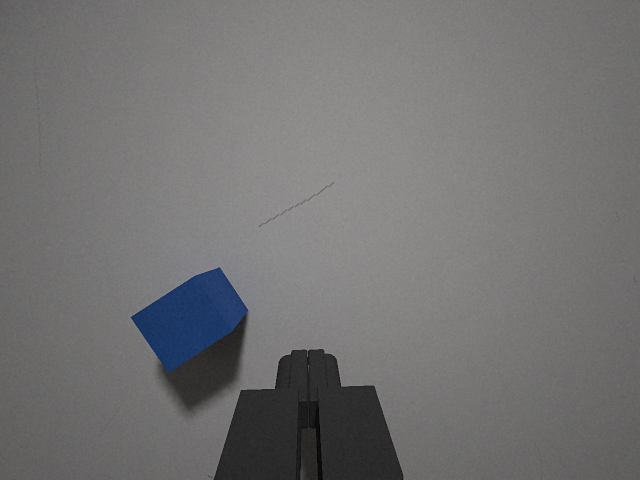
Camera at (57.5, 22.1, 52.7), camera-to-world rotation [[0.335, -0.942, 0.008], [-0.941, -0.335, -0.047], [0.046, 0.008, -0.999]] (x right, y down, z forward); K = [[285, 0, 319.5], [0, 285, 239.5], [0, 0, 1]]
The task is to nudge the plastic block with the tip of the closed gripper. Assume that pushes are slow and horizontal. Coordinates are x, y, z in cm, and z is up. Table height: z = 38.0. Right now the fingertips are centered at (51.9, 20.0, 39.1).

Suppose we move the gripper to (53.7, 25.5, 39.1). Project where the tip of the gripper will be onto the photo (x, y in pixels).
(210, 287)

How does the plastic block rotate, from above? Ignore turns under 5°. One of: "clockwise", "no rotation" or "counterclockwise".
counterclockwise

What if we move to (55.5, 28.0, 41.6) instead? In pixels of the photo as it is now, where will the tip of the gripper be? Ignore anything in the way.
(142, 233)

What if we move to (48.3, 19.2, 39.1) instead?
(300, 436)
